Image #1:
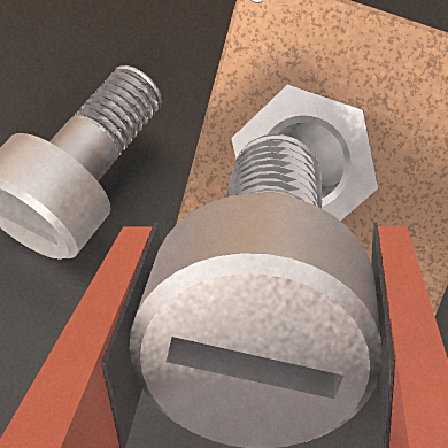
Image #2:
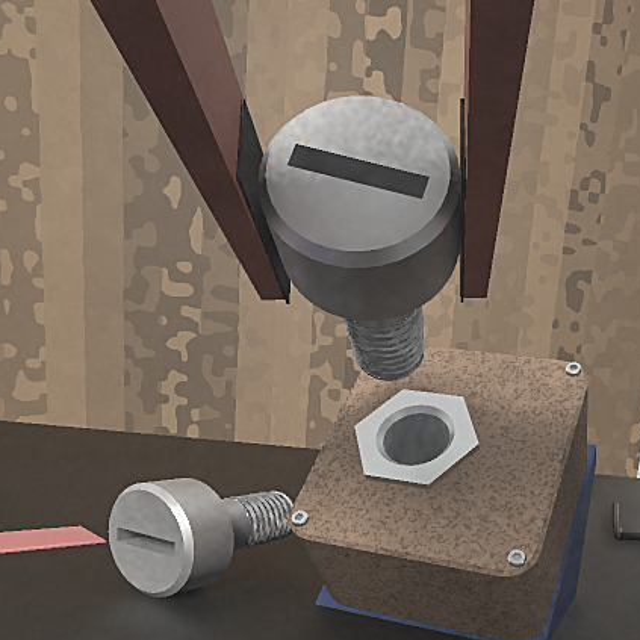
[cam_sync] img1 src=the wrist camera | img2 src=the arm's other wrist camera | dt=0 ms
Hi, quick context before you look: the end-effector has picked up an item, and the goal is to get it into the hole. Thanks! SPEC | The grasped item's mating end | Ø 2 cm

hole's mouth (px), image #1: (304, 163)
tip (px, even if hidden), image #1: (277, 173)
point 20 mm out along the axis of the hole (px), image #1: (290, 171)
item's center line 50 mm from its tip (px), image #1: (262, 307)
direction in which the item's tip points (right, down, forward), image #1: [0.00, -0.56, 0.83]
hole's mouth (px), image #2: (415, 434)
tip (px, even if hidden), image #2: (389, 349)
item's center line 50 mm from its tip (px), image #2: (368, 227)
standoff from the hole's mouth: 34 mm
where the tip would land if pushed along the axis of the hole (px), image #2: (413, 432)
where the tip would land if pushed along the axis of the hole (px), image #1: (301, 159)
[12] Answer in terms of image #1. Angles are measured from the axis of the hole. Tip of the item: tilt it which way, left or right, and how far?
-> 8° to the right
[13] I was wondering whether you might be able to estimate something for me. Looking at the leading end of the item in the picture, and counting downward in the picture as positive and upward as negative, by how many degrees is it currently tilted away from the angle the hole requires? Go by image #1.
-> -19°
